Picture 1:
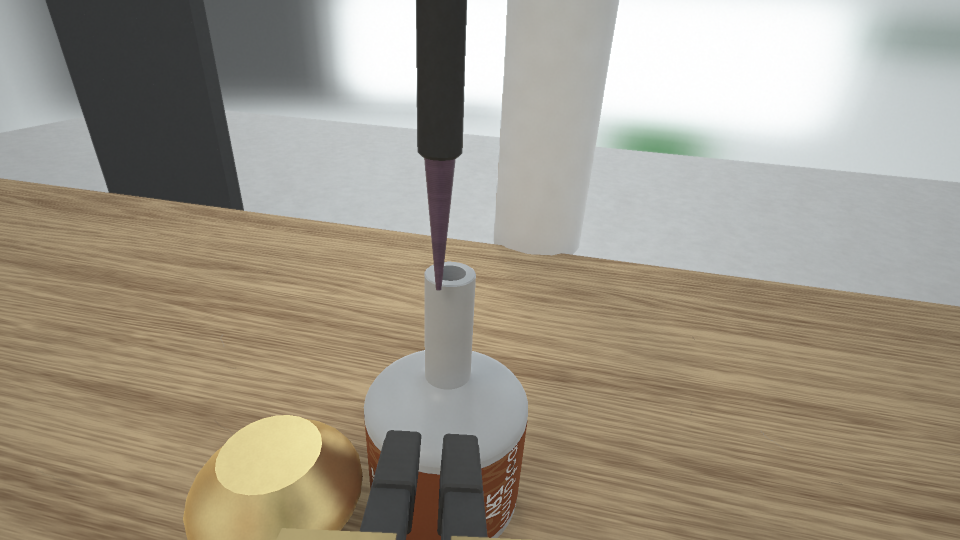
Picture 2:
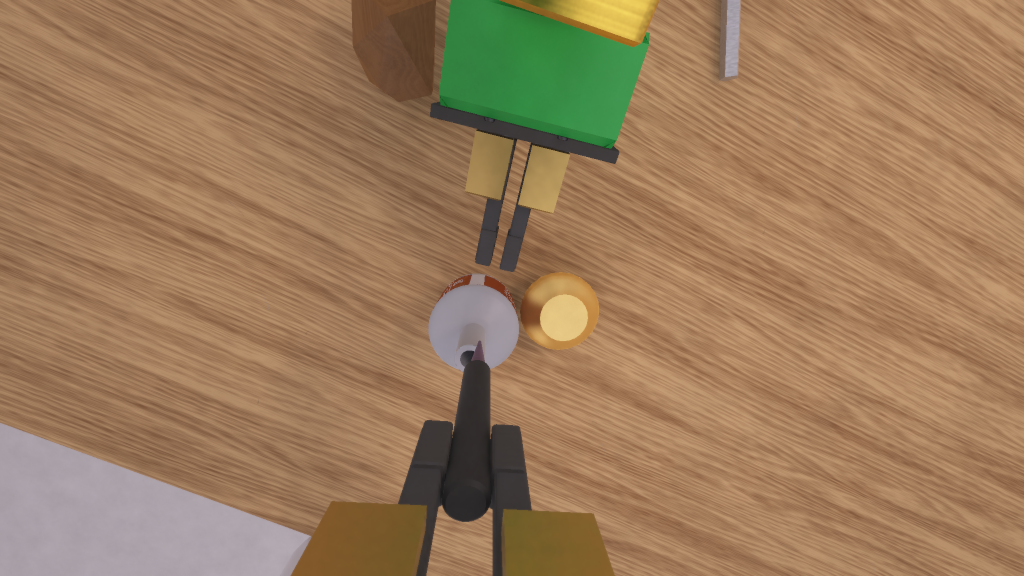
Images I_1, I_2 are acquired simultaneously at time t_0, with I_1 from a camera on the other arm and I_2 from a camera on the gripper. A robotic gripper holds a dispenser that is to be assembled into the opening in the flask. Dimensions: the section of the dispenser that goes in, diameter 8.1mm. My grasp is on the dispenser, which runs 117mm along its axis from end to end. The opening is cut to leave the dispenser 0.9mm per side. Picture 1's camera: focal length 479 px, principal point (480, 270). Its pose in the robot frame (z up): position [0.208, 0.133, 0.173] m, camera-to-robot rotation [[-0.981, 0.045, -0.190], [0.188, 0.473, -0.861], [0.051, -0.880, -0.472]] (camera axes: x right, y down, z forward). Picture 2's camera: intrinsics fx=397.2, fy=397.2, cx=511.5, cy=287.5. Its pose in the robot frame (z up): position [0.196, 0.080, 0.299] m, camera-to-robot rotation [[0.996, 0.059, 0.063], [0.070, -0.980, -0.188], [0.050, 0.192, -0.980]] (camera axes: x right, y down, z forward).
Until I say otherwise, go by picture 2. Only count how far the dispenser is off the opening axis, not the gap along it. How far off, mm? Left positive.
-4.1 mm

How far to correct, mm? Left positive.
4.1 mm

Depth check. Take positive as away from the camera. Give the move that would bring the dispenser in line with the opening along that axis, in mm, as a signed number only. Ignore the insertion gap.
+10.1

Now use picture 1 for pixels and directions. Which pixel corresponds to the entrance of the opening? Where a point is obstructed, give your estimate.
(450, 272)

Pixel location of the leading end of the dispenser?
(438, 289)

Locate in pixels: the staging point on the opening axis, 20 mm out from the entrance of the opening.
(451, 213)

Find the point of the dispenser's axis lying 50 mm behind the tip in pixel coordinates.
(440, 112)

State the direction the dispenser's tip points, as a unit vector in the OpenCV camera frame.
[-0.05, 0.88, 0.48]

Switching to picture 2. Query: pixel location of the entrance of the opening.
(469, 359)

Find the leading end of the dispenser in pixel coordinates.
(479, 341)

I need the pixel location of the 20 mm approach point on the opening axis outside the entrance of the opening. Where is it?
(467, 374)

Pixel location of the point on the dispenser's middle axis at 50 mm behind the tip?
(476, 382)

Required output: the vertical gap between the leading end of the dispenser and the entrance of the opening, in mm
0.2 mm

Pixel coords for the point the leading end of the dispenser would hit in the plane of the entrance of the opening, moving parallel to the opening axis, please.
(479, 341)

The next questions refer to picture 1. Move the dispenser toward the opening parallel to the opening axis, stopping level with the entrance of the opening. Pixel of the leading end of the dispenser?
(438, 289)
